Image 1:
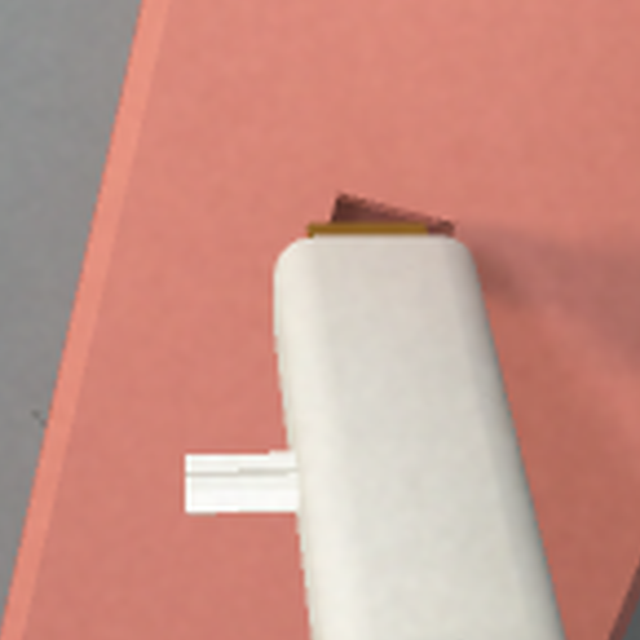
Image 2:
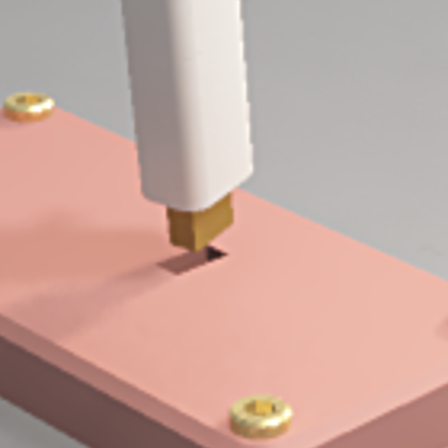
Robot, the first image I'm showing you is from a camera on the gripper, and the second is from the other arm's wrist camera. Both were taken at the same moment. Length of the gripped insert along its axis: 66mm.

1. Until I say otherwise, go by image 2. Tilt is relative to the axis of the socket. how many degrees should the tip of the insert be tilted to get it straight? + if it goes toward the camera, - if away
+5°
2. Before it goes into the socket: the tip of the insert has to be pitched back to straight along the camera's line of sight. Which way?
Toward the lens
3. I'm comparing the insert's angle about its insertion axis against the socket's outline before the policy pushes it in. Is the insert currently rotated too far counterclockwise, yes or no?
Yes.
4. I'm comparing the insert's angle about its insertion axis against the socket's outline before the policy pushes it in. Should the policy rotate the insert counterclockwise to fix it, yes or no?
No.
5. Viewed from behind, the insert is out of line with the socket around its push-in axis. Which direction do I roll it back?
Clockwise
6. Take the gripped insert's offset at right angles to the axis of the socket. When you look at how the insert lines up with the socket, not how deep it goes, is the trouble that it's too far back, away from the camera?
Yes
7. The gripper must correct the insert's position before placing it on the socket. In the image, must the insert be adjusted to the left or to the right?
To the left
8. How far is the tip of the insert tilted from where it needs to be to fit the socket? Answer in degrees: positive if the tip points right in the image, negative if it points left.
+3°
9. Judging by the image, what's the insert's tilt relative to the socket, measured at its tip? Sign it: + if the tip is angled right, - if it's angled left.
3°
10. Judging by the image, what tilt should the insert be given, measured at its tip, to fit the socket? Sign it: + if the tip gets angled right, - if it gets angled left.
-3°
